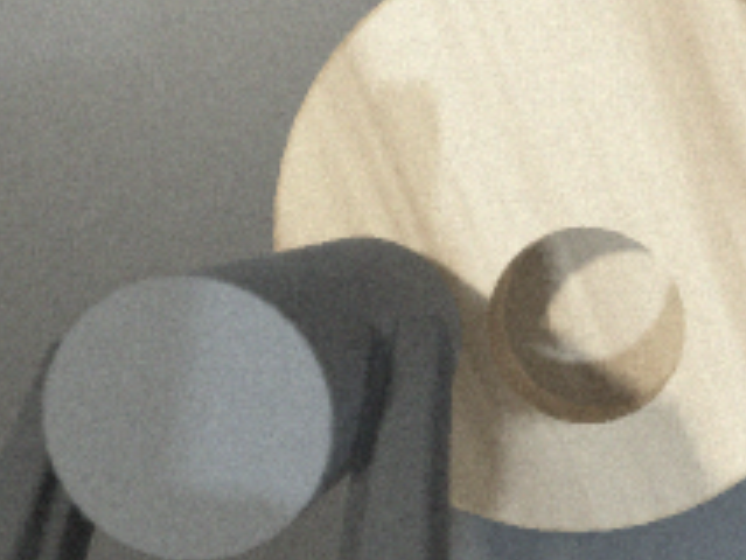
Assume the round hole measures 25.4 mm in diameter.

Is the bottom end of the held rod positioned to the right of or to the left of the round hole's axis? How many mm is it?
left, 27 mm
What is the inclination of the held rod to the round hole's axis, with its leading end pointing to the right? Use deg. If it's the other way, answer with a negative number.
0
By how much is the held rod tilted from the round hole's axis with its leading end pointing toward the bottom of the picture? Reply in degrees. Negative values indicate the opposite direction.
0
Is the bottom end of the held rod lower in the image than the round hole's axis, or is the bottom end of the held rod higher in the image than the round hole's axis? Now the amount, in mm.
0 mm
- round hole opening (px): (586, 326)
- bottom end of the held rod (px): (364, 334)
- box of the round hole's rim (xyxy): [487, 226, 685, 424]
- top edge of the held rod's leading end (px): (361, 236)
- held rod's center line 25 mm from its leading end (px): (311, 359)
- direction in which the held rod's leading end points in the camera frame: [0.00, -0.13, 0.99]
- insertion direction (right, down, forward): [0.01, -0.13, 0.99]
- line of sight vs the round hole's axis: 8°
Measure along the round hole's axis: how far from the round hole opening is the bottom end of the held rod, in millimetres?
Unclear from nearly end-on: probably 0 to 21 mm. A look from the side would help.
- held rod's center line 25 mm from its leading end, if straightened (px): (309, 359)
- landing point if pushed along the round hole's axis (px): (374, 329)
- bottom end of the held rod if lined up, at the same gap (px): (581, 330)
